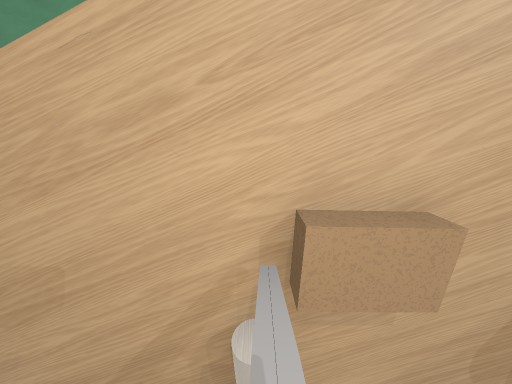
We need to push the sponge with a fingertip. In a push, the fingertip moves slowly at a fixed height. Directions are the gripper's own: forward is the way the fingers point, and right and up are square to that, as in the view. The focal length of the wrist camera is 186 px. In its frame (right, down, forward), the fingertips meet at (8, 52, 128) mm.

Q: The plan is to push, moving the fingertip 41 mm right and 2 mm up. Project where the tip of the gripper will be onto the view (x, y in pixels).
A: (327, 265)

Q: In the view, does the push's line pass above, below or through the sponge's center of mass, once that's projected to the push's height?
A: Through it

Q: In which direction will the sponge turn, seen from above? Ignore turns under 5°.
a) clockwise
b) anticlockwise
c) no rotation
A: c

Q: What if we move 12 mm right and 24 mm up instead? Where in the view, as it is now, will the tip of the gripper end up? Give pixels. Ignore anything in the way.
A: (288, 243)

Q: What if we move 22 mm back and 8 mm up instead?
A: (270, 292)

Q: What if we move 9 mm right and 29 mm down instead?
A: (277, 292)
